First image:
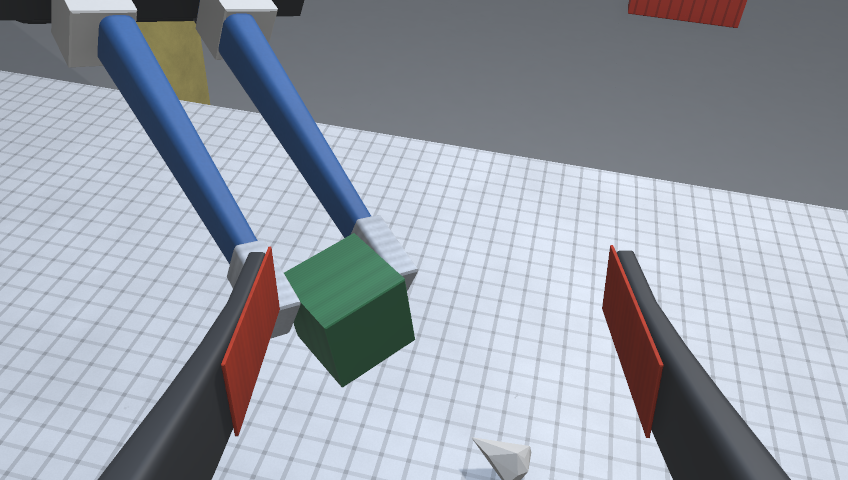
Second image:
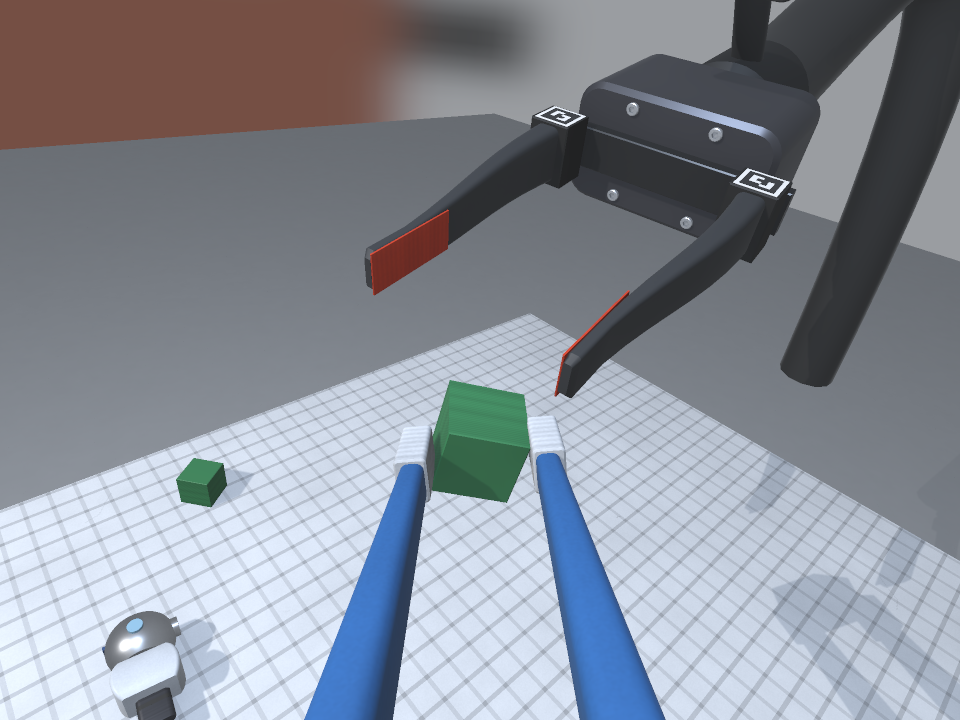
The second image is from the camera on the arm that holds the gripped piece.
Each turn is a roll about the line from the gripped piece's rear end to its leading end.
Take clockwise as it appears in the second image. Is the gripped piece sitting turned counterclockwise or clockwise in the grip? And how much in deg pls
clockwise, 20°
